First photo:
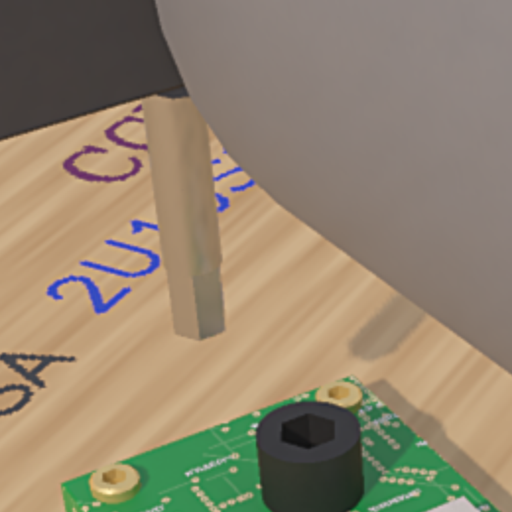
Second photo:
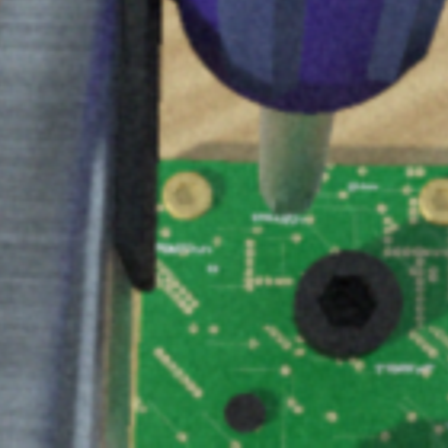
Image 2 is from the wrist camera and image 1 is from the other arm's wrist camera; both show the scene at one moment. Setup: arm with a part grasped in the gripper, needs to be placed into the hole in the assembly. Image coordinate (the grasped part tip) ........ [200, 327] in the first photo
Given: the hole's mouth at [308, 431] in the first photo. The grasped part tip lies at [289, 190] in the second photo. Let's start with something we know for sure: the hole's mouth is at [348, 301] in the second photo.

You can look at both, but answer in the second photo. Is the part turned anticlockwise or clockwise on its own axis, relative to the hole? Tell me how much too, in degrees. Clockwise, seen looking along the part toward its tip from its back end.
2 degrees anticlockwise
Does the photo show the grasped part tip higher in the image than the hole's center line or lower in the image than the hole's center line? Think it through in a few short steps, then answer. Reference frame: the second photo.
Tip at [289, 190], hole at [348, 301]
Gap along the axis ≈ 12.5 mm
Pushed straight in, it lands at [287, 210]
Its miss has a component of 92.3 px toward the top of the picture
Scale that way ≈ 7.55 px/mm
Offset = 92.3 / 7.55 = 12.2 mm
Final answer: higher
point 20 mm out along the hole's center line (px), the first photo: [297, 301]
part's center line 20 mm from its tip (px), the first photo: [184, 190]
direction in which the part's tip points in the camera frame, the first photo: [-0.02, 0.77, 0.63]
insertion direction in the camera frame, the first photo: [-0.02, 0.77, 0.63]
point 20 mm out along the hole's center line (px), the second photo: [358, 278]
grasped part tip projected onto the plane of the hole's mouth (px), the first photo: [210, 406]
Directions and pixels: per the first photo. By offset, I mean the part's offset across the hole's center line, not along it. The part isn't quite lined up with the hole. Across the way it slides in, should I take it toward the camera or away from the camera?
toward
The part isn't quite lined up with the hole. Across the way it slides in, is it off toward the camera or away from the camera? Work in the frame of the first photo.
away
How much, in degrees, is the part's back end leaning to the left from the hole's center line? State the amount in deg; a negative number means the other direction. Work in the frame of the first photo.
0
